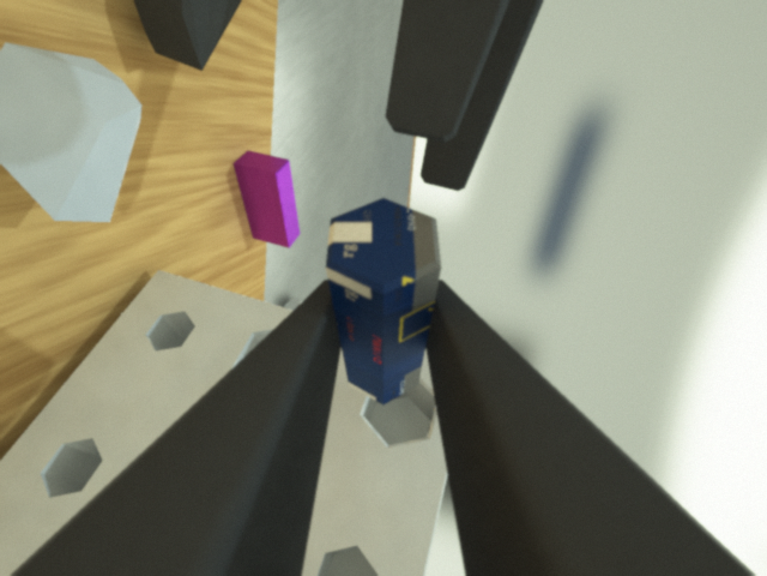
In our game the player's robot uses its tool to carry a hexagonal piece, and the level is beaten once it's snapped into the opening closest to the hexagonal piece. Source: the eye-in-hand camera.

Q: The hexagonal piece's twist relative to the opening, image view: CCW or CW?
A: CCW
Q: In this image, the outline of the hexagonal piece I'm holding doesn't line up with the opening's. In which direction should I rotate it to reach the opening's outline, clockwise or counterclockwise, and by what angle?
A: Clockwise, 19°.
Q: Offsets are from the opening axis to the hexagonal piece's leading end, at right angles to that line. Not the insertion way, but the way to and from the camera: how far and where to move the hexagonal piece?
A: 8 mm closer to the camera
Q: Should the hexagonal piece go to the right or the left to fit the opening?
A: It should go to the right.
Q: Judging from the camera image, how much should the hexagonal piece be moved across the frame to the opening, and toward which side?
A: 7 mm toward the right
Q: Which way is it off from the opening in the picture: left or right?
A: Left
